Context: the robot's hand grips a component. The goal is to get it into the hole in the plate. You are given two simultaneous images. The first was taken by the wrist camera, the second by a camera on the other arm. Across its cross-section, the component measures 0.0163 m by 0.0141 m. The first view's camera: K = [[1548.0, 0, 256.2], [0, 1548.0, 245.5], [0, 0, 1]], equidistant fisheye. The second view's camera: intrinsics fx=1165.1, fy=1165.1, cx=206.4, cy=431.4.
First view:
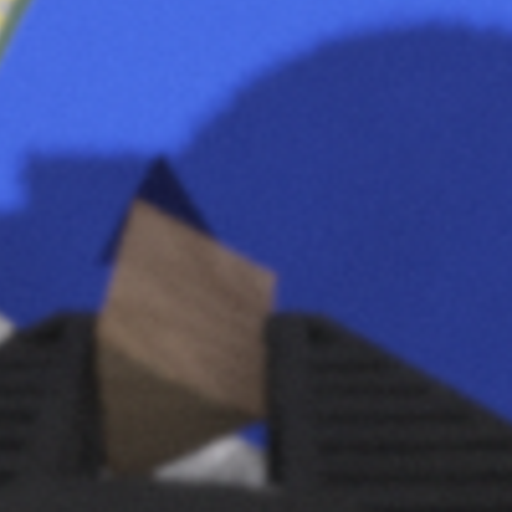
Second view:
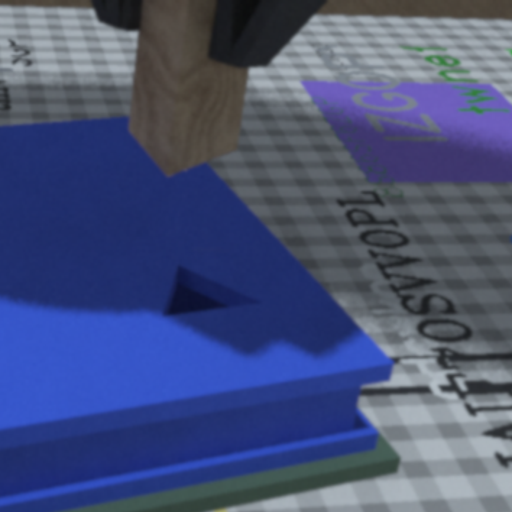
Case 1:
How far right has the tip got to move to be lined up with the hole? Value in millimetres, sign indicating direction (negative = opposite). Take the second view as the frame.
5.3
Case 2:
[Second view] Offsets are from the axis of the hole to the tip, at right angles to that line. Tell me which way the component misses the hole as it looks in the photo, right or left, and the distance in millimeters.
Left, 5.3 millimeters
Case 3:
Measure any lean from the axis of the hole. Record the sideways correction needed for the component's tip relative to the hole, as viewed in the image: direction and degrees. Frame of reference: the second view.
Right, 3°
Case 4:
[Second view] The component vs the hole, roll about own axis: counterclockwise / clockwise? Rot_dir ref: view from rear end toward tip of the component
counterclockwise
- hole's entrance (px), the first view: x=162, y=227
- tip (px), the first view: x=184, y=272
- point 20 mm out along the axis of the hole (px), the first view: x=148, y=292
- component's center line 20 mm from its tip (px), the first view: x=166, y=363
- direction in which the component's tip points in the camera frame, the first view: [0.04, -0.40, 0.92]
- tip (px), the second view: x=177, y=154
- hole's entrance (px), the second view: x=200, y=294
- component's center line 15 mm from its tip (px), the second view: x=190, y=50
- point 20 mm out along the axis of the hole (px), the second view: x=212, y=175
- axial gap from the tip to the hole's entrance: 23.0 mm
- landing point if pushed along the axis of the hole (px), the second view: x=166, y=293
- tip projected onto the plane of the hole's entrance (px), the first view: x=195, y=198
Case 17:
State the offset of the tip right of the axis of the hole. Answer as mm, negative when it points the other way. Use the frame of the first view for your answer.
3.2
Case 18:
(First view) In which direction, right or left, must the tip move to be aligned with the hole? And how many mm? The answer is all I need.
left, 3.2 mm
